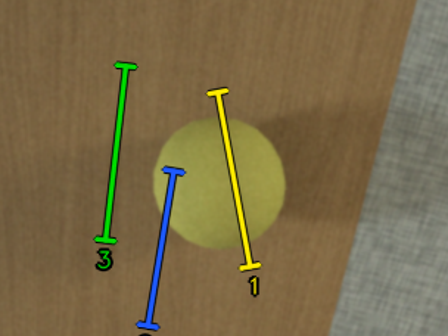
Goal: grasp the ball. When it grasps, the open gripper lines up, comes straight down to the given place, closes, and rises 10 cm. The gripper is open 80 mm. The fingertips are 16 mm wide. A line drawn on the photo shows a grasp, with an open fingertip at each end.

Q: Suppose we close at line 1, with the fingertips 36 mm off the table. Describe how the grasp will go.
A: It's held firmly, and lifts cleanly.
